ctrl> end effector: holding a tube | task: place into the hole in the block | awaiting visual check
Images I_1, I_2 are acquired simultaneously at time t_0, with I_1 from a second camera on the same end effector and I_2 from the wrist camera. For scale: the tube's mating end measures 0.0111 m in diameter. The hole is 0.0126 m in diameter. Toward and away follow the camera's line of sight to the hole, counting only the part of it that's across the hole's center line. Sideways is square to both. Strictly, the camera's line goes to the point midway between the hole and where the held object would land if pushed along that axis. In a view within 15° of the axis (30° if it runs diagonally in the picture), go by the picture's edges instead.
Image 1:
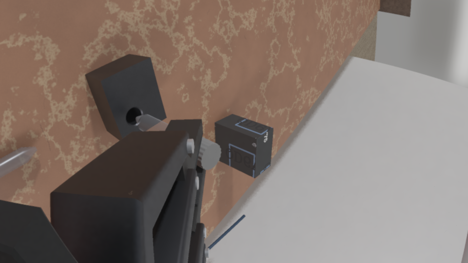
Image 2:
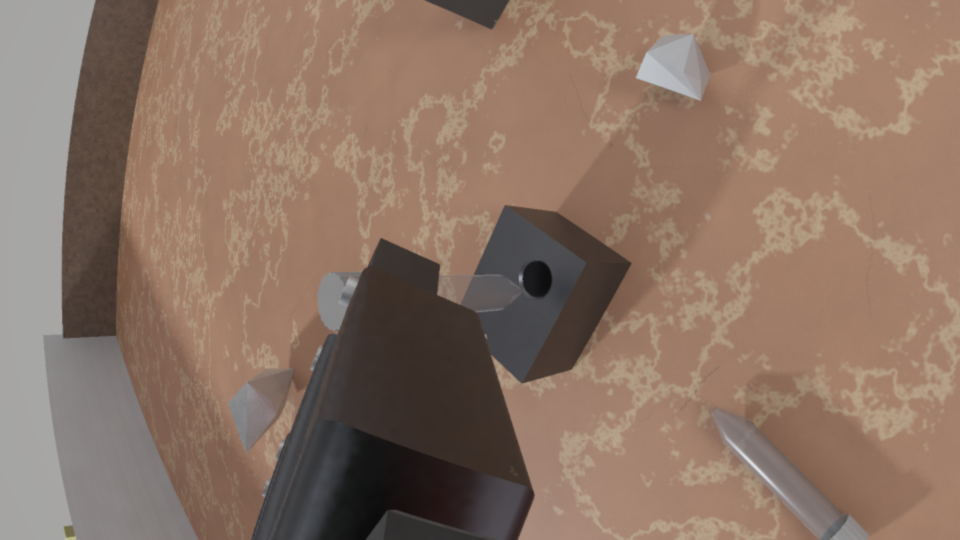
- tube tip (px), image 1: [137, 118]
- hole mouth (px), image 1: [134, 116]
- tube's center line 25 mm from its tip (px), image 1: [158, 129]
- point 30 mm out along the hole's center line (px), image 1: [158, 129]
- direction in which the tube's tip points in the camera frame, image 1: [-0.76, -0.30, 0.57]
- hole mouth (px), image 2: [535, 279]
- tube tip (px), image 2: [518, 291]
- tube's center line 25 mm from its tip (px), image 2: [464, 294]
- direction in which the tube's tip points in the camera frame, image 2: [0.68, -0.01, 0.73]
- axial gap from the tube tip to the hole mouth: 9.7 mm
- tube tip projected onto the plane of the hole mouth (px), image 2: [536, 289]
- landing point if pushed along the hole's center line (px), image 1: [130, 114]
